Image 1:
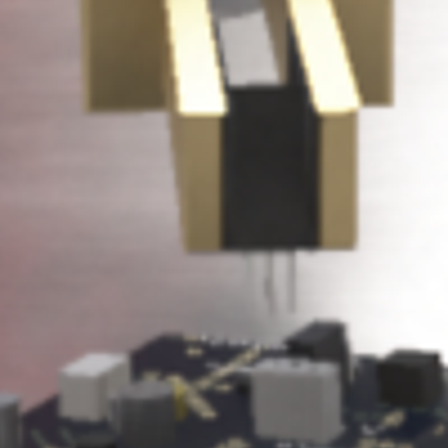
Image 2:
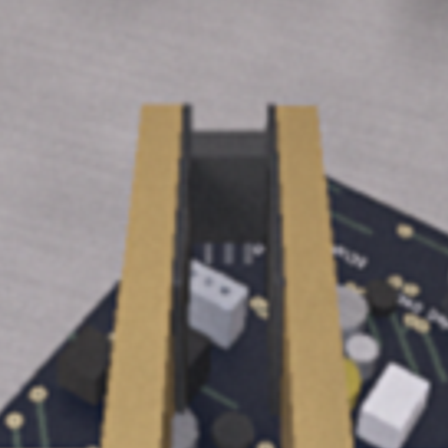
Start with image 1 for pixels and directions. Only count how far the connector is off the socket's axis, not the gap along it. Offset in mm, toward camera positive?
-1 mm
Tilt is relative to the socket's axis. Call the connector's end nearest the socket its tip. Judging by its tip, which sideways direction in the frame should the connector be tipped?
Right
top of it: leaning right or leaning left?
right
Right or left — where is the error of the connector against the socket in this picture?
Left
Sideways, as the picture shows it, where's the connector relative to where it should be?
Too far left
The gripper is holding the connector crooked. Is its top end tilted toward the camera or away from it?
away
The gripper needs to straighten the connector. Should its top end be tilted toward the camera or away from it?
toward
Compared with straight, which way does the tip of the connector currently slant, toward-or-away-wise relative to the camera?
Toward the camera
